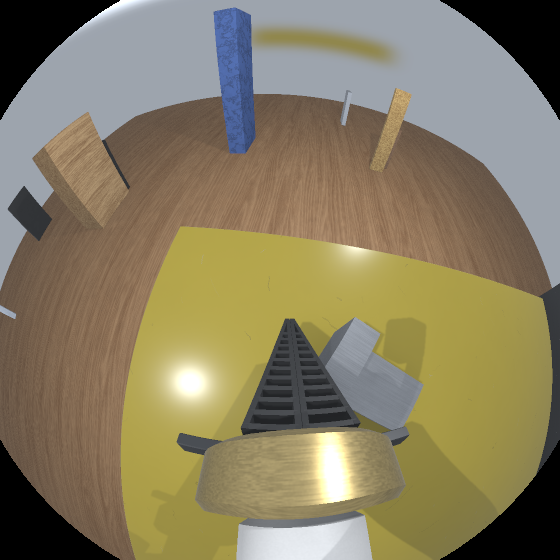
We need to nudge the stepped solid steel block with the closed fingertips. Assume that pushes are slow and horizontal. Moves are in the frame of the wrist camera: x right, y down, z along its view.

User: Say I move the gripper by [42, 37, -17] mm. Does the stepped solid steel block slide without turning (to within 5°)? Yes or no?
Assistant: No

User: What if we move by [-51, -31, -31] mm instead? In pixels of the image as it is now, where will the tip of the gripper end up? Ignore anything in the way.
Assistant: [211, 289]

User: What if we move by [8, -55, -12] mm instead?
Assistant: [301, 255]

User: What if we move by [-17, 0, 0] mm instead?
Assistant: [267, 328]

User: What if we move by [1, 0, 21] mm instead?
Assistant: [288, 322]

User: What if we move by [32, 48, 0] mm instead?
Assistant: [326, 379]
